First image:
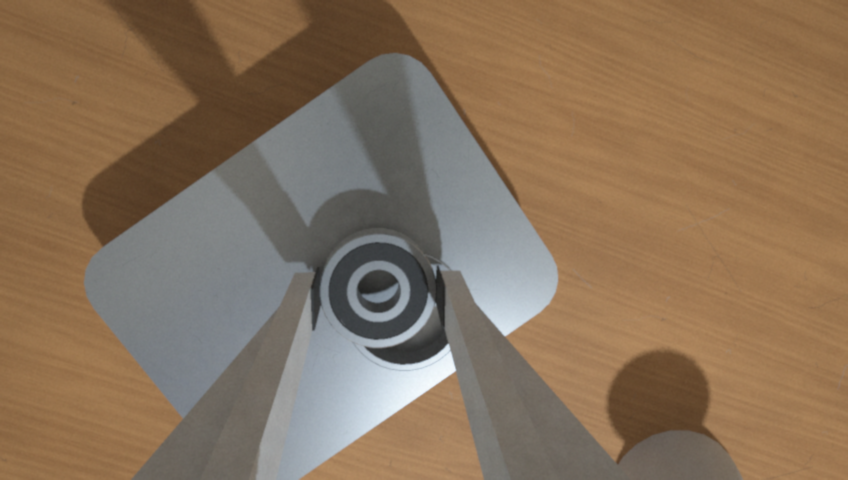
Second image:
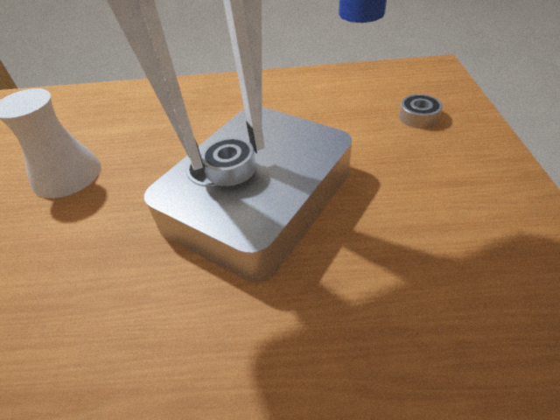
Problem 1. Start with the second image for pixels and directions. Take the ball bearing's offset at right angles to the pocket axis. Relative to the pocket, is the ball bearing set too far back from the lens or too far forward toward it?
Too far forward toward the lens, 7.5 mm.

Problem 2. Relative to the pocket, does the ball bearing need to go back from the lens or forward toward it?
Back from the lens, 7.5 mm.

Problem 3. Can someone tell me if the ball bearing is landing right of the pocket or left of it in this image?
It's landing right of it.

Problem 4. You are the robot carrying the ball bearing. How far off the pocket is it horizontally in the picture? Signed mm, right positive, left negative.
+8.9 mm

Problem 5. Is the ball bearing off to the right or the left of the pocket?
It's off to the right.
